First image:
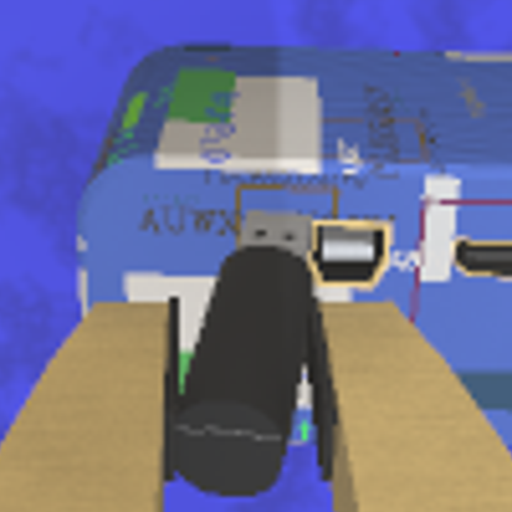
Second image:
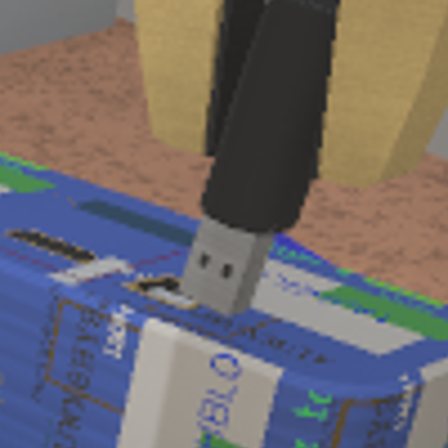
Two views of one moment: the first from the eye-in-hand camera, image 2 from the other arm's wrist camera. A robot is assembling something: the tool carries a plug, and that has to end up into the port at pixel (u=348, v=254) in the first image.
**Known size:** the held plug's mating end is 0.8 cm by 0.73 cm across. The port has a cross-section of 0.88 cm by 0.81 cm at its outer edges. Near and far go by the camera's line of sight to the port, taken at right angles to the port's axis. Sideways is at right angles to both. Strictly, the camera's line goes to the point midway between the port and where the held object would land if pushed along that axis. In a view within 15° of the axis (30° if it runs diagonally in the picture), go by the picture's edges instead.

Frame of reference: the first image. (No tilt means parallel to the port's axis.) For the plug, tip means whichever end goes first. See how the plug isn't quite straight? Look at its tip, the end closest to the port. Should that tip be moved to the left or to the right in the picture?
Left
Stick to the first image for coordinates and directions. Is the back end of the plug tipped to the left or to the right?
left
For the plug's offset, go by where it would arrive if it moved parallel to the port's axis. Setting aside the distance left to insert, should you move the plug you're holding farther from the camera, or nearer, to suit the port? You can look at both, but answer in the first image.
Farther
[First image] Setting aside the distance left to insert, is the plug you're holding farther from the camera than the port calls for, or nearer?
Nearer
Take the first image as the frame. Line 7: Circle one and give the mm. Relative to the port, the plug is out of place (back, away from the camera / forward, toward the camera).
Forward, toward the camera, 4 mm
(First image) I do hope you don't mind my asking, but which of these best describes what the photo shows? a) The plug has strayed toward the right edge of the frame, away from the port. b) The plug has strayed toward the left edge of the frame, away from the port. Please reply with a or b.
b
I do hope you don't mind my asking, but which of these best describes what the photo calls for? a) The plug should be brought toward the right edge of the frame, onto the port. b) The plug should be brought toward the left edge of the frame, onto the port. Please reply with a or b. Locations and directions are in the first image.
a
